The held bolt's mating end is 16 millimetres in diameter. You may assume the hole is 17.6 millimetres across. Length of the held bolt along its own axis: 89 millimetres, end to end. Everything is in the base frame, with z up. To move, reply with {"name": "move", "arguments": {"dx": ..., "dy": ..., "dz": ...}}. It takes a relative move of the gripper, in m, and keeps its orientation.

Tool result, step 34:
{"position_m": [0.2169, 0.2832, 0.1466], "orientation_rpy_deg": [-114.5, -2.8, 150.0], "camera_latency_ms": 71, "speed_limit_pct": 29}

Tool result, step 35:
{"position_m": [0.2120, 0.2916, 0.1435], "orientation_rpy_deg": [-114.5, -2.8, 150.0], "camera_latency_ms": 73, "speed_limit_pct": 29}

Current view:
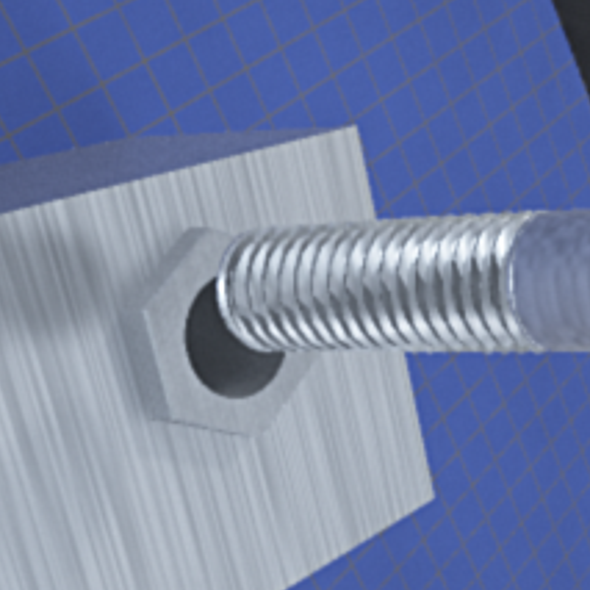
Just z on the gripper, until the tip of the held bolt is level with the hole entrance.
{"name": "move", "arguments": {"dx": 0.0000, "dy": 0.0000, "dz": -0.0154}}
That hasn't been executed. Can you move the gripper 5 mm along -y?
{"name": "move", "arguments": {"dx": 0.0000, "dy": -0.0050, "dz": 0.0000}}
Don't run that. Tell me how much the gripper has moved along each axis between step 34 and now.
[-0.0049, 0.0084, -0.0031]
